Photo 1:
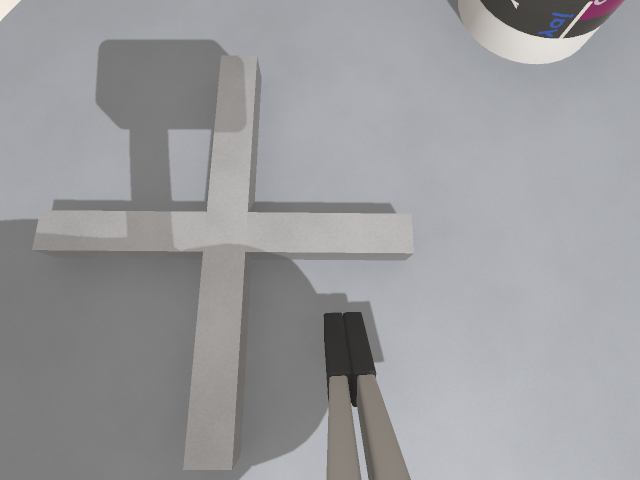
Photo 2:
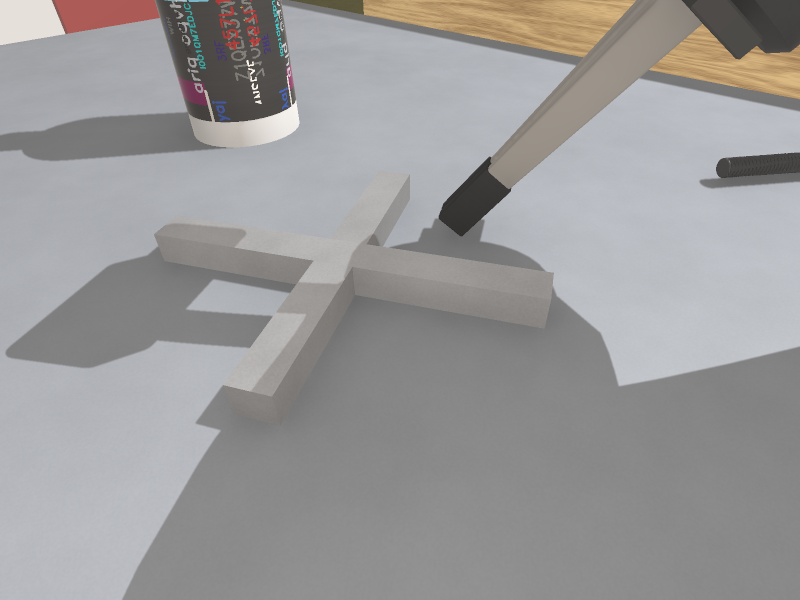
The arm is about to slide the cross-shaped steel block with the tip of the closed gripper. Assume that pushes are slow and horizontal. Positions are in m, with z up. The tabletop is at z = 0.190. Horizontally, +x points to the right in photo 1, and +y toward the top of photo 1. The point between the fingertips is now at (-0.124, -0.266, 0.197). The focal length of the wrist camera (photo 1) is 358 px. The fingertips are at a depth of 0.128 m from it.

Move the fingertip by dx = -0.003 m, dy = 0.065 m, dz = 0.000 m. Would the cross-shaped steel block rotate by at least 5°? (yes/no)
yes

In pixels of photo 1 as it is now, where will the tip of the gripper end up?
(331, 161)

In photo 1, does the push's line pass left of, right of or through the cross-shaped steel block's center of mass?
Right of it
